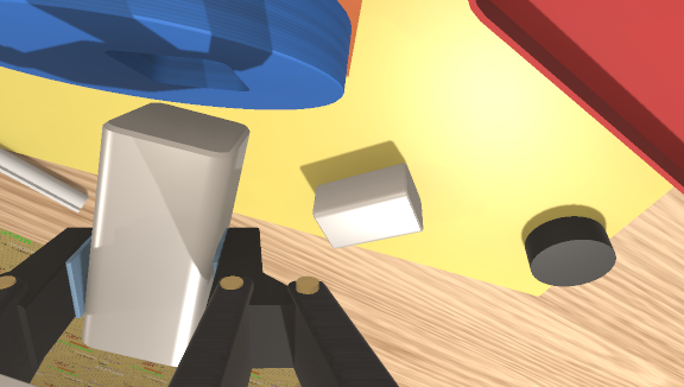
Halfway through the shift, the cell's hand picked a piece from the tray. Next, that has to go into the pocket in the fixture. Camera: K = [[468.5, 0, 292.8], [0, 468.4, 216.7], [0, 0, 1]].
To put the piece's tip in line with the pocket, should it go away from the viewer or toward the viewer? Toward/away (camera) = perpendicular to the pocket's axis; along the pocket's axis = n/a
Away
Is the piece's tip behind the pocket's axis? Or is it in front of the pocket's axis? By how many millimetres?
11.6 mm in front
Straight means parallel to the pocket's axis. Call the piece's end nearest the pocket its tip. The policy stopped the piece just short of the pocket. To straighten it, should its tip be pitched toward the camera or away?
Its tip should be pitched away from the camera.
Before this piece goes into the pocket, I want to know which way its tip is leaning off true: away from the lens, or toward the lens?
Toward the lens
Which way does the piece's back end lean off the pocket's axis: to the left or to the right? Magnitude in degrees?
4° left
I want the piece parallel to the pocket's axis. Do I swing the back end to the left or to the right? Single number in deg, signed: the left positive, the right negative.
-4
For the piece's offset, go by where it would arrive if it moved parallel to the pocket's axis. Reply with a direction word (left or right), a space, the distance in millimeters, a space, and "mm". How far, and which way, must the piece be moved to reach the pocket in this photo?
left 1.3 mm
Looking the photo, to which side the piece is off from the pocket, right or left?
Right
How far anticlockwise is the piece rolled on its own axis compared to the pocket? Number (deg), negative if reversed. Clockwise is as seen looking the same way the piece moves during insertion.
-5
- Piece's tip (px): (186, 124)
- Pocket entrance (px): (185, 73)
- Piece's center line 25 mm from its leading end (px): (170, 217)
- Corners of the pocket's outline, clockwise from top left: (96, 48), (224, 61), (252, 92), (157, 82)
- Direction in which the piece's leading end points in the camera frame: [0.24, -0.90, -0.36]
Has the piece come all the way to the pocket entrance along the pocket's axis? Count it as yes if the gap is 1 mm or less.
No
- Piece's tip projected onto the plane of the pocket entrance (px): (191, 65)
